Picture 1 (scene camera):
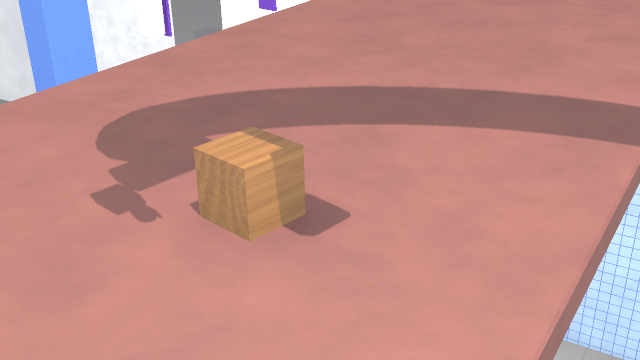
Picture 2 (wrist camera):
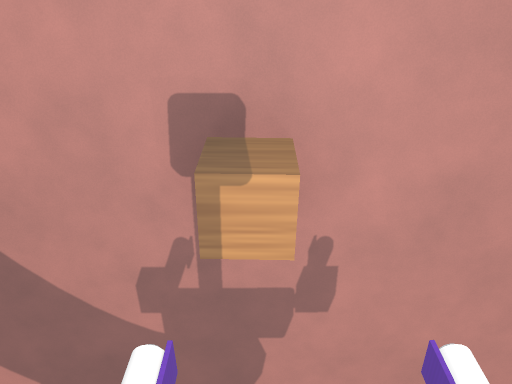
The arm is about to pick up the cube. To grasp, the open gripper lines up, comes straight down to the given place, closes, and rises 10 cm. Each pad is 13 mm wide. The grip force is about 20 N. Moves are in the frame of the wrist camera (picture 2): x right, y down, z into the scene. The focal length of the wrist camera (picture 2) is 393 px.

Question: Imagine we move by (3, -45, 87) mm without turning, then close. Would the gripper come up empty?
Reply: Yes

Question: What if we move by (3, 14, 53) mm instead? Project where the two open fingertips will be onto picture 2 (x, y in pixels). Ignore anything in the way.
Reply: (207, 337) and (376, 336)

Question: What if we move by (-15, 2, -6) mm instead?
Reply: (118, 370) and (380, 370)

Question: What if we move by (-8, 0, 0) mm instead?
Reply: (146, 356) and (395, 355)

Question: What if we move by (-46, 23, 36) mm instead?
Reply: (75, 377) and (263, 377)

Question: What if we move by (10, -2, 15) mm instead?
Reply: (216, 331) and (436, 330)
